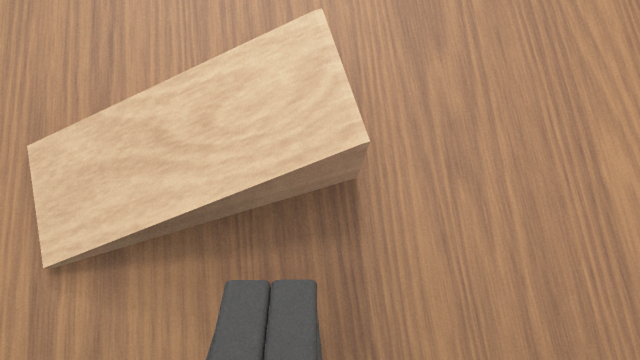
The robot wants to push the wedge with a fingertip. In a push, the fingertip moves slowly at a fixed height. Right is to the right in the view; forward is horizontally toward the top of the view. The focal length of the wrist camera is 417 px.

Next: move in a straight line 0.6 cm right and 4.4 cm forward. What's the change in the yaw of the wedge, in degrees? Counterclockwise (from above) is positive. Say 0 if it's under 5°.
23
